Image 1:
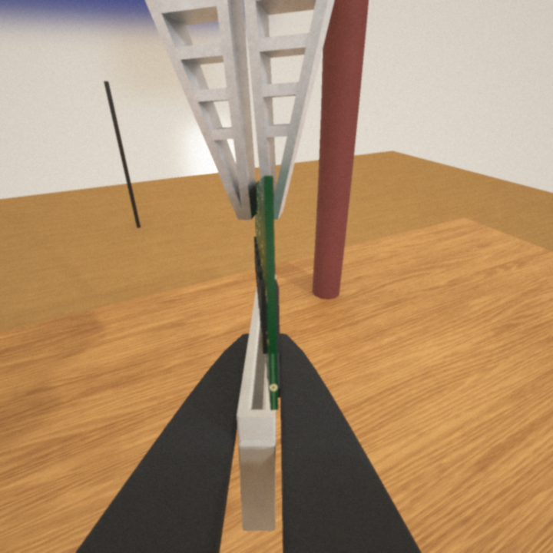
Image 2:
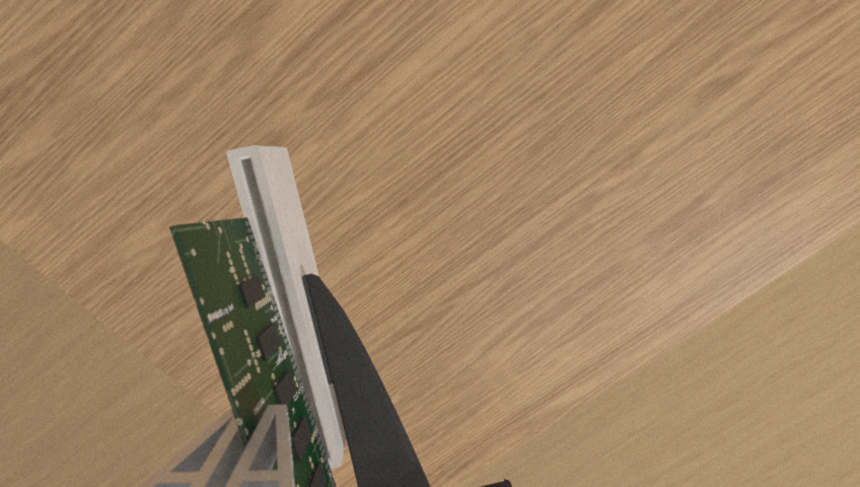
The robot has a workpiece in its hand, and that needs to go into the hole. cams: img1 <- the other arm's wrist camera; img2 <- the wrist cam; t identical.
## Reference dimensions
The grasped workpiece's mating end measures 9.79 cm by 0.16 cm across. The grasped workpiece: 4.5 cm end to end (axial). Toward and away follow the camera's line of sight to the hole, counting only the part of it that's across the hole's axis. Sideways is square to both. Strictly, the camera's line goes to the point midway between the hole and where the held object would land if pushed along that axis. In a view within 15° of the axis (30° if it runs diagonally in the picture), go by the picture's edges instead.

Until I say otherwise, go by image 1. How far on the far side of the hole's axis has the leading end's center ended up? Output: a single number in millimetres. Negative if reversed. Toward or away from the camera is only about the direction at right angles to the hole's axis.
-15.7
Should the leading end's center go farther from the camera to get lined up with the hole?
Yes
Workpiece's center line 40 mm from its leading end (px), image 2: (254, 433)
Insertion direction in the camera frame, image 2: [-0.06, -0.17, 0.98]
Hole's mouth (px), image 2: (287, 317)
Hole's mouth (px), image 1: (263, 319)
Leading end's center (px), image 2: (296, 373)
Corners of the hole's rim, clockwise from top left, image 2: (241, 164), (250, 162), (328, 455), (319, 457)
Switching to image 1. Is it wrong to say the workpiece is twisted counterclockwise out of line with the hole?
No
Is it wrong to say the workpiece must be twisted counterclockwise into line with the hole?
Yes
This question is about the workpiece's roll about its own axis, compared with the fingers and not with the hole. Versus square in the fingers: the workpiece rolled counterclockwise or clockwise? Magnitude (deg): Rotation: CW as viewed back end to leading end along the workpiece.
Counterclockwise, 16°
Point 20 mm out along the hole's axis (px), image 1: (263, 269)
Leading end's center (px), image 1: (263, 320)
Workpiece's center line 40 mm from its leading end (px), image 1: (259, 198)
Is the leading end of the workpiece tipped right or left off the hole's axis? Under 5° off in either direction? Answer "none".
none
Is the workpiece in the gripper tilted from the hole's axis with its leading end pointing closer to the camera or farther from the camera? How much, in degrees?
Closer, 5°
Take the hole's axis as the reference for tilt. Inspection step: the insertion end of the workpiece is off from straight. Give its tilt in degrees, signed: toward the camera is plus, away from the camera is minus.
5°
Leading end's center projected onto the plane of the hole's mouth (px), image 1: (263, 339)
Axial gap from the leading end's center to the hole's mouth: 7.3 mm
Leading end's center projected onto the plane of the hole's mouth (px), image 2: (301, 364)
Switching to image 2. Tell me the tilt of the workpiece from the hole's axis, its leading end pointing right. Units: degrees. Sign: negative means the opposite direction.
4
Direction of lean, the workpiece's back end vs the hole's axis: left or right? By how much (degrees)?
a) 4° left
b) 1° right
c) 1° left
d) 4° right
a
